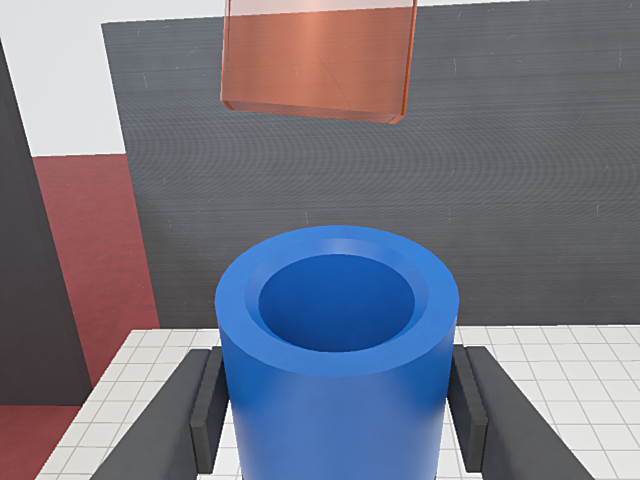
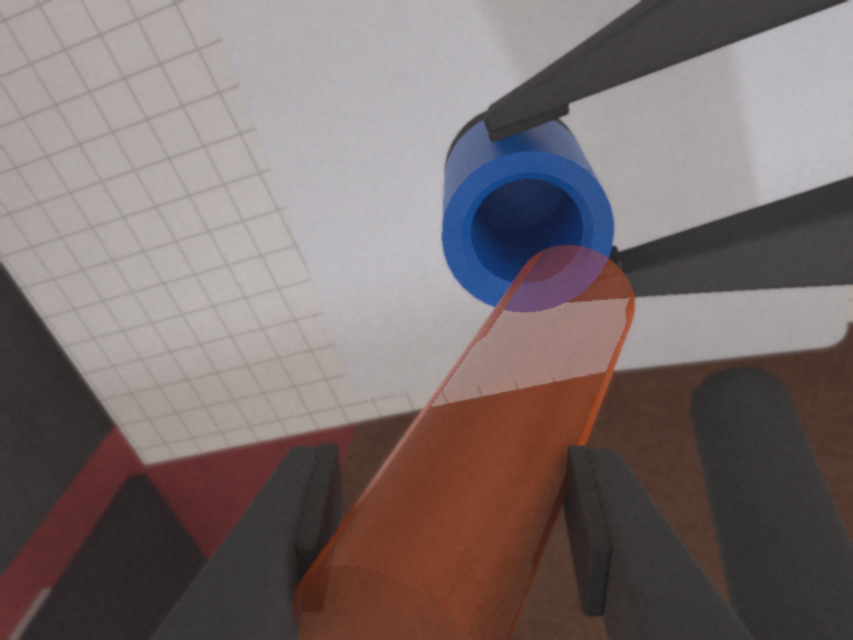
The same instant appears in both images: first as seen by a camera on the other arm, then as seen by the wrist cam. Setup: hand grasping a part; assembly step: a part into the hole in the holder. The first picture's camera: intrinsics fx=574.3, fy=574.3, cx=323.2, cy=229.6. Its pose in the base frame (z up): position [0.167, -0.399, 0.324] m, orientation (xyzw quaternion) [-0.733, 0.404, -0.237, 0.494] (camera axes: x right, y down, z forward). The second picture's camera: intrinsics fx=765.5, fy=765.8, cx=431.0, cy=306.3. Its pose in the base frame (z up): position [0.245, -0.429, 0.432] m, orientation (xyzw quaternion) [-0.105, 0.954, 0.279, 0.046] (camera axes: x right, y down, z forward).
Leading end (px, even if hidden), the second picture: (574, 298)
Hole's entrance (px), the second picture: (527, 236)
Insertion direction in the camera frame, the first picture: [0.02, 0.85, 0.53]
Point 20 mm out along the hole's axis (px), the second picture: (535, 273)

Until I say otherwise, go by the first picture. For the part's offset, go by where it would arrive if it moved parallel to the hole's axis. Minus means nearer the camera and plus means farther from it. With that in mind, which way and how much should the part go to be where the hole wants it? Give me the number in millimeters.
+6 mm

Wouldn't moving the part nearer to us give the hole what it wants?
No

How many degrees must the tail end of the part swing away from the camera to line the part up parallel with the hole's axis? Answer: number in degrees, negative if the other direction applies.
-21

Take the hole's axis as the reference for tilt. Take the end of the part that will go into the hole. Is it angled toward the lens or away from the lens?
Toward the lens

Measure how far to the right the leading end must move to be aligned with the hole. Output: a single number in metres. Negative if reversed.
+0.003

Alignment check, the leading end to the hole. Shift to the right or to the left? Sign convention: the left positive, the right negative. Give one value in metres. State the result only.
-0.003

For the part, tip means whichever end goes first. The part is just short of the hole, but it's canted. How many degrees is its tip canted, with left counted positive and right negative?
+6°
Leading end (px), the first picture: (312, 117)
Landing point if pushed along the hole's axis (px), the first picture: (319, 311)
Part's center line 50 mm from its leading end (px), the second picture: (483, 468)
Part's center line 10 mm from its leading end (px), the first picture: (319, 31)
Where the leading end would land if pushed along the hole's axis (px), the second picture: (555, 237)
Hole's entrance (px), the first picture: (336, 287)

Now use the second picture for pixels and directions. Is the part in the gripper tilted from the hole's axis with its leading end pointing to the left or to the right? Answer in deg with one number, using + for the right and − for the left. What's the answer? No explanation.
+21

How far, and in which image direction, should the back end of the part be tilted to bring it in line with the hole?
21° to the right
